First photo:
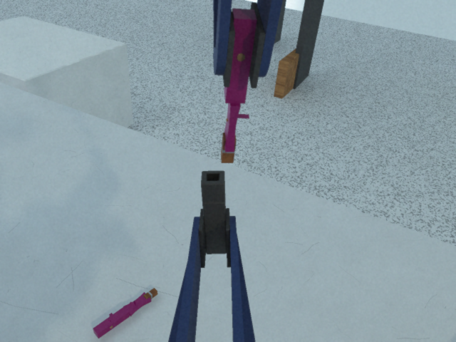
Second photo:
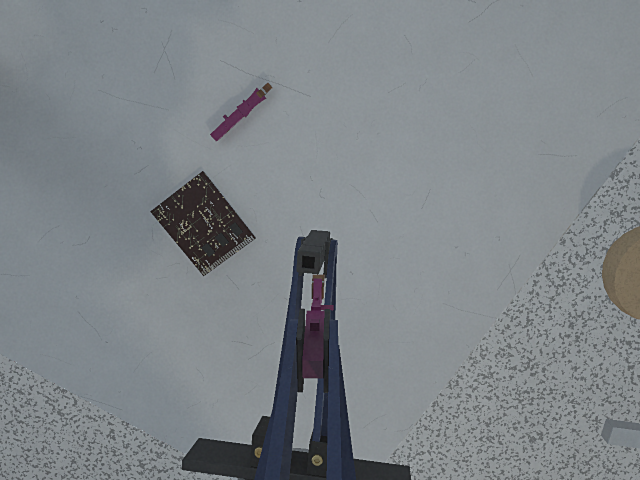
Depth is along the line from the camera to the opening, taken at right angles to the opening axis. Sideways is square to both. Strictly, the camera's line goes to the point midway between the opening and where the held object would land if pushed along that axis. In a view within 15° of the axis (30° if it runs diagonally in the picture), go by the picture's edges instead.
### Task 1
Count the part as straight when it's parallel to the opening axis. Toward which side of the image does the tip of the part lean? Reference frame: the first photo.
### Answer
Left

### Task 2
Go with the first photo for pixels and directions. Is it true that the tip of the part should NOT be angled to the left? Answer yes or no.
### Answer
yes

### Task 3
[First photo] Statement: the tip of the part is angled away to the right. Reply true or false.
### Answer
false

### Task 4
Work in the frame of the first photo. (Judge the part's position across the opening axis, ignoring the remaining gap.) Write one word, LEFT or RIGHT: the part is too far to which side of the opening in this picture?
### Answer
RIGHT

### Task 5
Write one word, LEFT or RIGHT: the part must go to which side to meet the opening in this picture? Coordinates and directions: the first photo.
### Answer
LEFT

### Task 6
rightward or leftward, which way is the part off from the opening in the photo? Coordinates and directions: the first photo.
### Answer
rightward

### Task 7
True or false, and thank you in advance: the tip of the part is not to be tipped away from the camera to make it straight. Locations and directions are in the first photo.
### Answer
True

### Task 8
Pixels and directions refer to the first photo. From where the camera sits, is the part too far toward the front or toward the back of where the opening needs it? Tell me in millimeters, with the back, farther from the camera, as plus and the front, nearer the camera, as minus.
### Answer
-3.6 mm

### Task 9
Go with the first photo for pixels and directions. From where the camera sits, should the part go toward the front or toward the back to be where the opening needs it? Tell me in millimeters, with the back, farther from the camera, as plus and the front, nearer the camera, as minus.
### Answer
+3.6 mm
